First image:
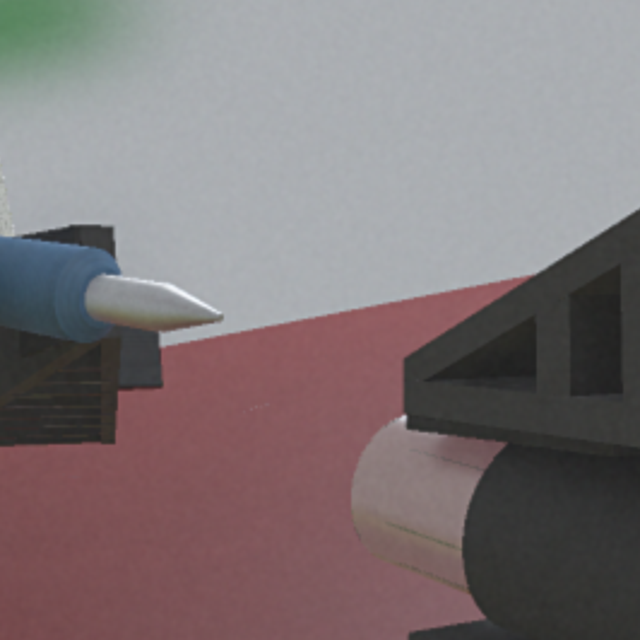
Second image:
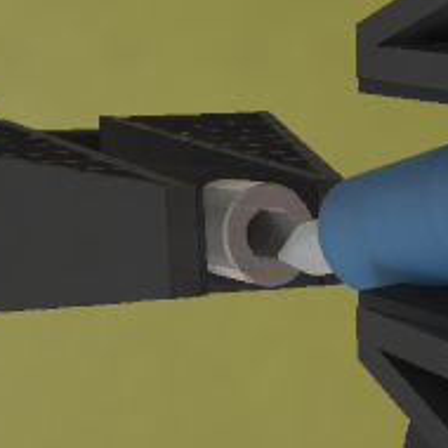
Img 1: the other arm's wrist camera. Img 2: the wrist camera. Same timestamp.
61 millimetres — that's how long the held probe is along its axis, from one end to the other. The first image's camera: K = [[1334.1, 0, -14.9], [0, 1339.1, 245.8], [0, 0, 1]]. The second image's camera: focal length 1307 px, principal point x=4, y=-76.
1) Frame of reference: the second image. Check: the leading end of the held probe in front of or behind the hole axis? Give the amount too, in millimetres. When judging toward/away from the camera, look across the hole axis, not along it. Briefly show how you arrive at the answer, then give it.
The second image: tip at x=281, y=256, hole at x=270, y=234
The first image: tip at x=221, y=317, hole at x=403, y=488
Let g be the gap along the axis, d the offset away from the second image's camera, and s the offset downward in the second image
s ≈ 2.3 mm
In the second image it looks 1.3 mm out along the axis: 0.44 g + 0.9 d - 0.01 s = 1.3
In the first image it looks 21.7 mm out along the axis: 0.74 g - 0.33 d - 0.59 s = 21.7
Solving: g = 26.1 mm, d = -11.3 mm
=> in front, 11.3 mm
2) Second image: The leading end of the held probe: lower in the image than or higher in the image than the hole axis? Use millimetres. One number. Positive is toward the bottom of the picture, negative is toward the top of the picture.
2.3
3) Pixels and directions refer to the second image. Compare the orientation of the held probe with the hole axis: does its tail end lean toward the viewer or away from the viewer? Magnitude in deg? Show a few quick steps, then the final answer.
Tip at x=281, y=256
30 mm back along its center line: x=429, y=220
If it were straight, that would be at x=441, y=288
The difference has a component of 15.5 px toward the viewer
At about 10.54 px/mm, that's 15.5 / 10.54 = 1.5 mm
Its tail end leans asin(1.5 / 30) = 3° that way, so its tip points away from the viewer
=> toward, 3°
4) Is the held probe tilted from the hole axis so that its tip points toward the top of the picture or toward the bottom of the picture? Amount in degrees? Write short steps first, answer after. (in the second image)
Tip at x=281, y=256
30 mm back along its center line: x=429, y=220
If it were straight, that would be at x=441, y=288
The difference has a component of 65.4 px toward the top of the picture
At about 11.99 px/mm, that's 65.4 / 11.99 = 5.5 mm
Its tail end leans asin(5.5 / 30) = 11° that way, so its tip points toward the bottom of the picture
=> down, 11°
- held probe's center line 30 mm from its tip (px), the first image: x=32, y=285
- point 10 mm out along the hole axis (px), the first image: x=324, y=462
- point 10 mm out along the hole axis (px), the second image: x=307, y=240
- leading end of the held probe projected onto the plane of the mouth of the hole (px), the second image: x=186, y=237
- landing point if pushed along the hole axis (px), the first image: x=410, y=356
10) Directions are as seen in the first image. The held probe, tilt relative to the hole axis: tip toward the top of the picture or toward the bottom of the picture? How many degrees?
up, 2°
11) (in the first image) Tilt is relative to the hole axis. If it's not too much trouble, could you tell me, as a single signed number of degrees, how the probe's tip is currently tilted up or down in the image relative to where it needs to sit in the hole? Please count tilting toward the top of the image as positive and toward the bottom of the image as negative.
+2°
